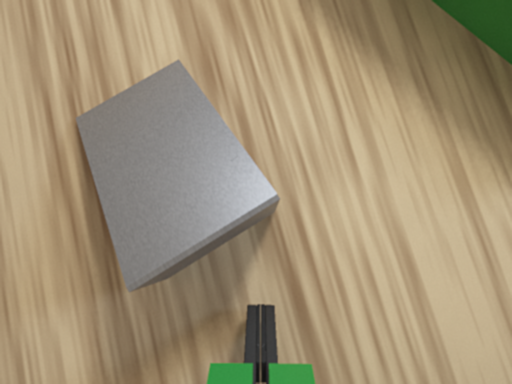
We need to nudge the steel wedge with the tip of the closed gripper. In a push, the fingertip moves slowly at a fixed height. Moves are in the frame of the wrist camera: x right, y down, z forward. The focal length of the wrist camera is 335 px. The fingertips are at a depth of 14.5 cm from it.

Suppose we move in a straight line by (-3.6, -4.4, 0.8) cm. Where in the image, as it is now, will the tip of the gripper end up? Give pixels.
(181, 211)

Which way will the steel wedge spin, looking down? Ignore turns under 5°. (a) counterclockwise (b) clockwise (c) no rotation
b

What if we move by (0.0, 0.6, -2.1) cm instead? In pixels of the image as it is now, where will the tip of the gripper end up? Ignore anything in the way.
(261, 351)

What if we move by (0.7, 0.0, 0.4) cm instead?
(275, 311)
